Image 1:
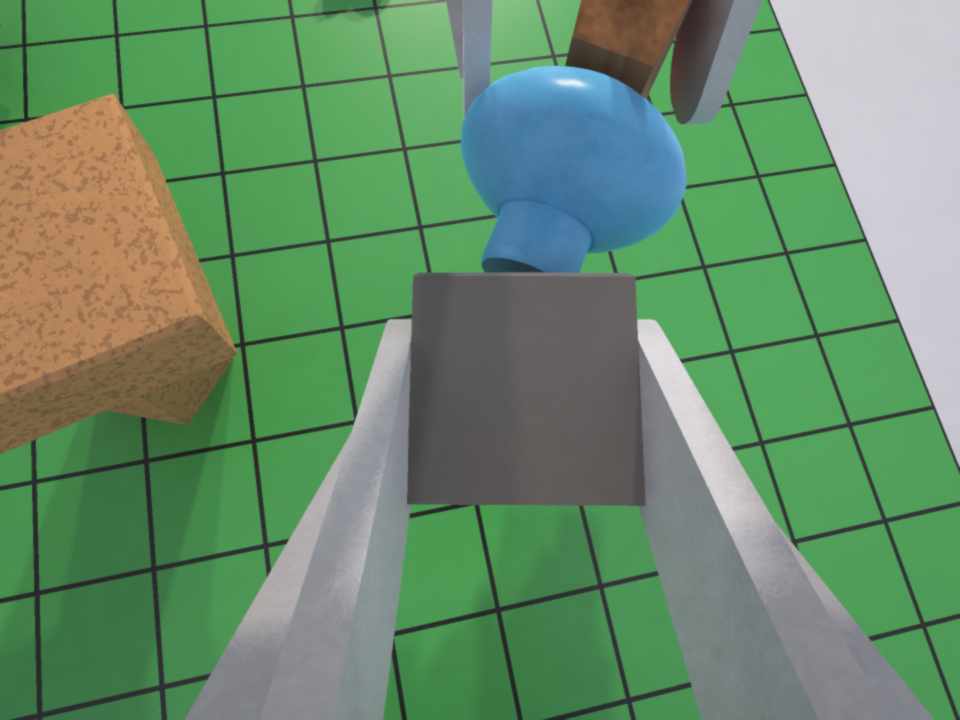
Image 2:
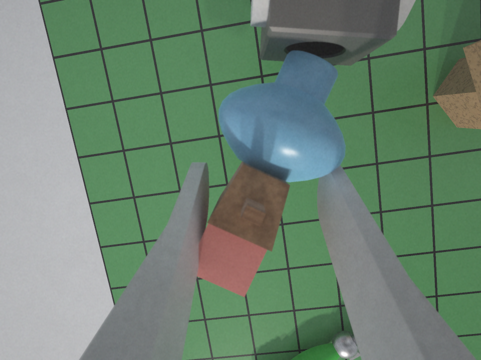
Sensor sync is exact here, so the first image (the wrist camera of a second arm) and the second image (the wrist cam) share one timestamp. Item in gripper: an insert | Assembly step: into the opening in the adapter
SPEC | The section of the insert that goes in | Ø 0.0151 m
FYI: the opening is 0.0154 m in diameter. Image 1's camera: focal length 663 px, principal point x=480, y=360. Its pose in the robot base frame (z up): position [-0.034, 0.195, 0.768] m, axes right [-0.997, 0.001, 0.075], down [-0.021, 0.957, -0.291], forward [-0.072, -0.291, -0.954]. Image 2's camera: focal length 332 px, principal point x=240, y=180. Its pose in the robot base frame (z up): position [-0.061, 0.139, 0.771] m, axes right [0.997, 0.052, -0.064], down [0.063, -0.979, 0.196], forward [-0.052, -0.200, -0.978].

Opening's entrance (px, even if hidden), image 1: x=524, y=301
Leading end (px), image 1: x=524, y=280
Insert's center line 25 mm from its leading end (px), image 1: x=578, y=145
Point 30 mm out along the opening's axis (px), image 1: x=522, y=125
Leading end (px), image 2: x=313, y=63
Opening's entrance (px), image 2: x=314, y=50
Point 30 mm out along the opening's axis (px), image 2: x=305, y=160
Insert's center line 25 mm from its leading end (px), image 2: x=274, y=146
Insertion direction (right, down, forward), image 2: [0.06, -0.99, -0.11]
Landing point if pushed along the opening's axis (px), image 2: x=314, y=50
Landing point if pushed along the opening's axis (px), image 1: x=524, y=301
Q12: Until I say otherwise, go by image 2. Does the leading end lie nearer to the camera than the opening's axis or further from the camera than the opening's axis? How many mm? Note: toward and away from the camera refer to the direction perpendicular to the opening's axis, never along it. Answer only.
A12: 0.0 mm
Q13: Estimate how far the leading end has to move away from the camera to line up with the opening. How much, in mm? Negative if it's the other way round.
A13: 0.0
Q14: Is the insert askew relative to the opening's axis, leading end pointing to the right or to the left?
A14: Right
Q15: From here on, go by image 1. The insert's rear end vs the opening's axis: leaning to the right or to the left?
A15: Right
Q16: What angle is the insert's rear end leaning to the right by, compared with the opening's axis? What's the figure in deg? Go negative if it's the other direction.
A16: +21
